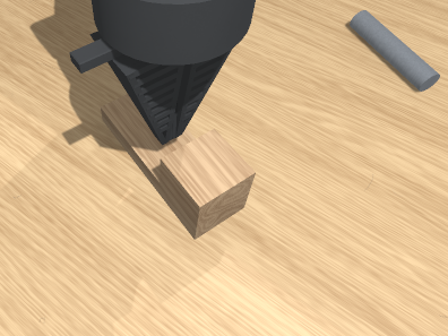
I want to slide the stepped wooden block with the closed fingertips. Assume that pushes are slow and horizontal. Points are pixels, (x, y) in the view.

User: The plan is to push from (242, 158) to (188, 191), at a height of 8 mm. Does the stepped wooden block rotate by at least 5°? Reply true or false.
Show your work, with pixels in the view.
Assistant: In the view, it goes mostly left.
The center of mass is at (181, 163). Projected to the push's height, it's at (180, 169).
The push's line passes below the center of mass.
Pushing left, below the center of mass, turns it clockwise.
Answer: true
